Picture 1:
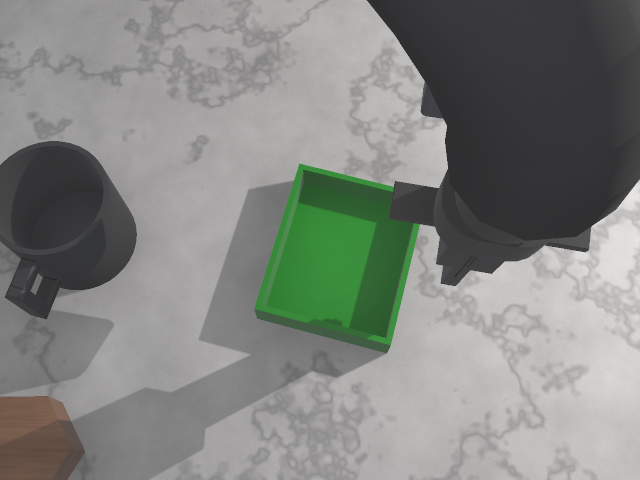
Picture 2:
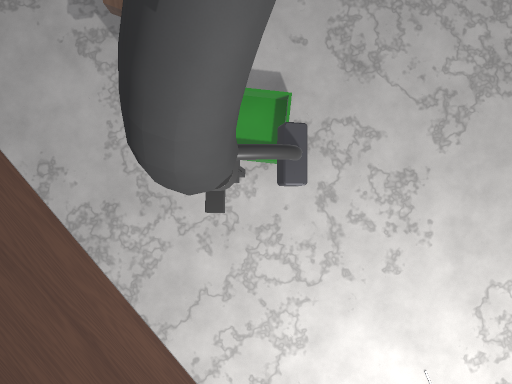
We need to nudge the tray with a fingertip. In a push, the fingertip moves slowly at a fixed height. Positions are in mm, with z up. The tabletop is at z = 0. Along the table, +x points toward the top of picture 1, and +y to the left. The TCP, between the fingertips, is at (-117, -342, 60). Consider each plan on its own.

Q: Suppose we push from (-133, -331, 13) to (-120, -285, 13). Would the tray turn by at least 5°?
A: Yes

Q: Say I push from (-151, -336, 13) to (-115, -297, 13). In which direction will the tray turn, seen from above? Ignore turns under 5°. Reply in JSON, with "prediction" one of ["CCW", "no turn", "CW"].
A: {"prediction": "no turn"}

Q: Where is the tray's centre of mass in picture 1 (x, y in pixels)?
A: (342, 258)

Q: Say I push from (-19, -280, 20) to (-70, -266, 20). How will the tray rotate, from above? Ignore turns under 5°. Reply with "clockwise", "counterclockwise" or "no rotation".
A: counterclockwise

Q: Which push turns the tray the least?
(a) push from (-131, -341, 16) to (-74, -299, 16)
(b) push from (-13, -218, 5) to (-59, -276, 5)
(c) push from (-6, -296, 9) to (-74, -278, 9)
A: (c)

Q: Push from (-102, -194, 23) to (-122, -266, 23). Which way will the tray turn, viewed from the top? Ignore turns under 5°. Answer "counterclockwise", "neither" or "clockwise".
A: counterclockwise

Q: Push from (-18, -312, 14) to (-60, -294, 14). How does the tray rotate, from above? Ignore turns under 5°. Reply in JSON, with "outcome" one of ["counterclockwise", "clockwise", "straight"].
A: {"outcome": "straight"}

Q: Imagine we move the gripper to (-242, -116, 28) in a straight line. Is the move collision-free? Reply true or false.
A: true
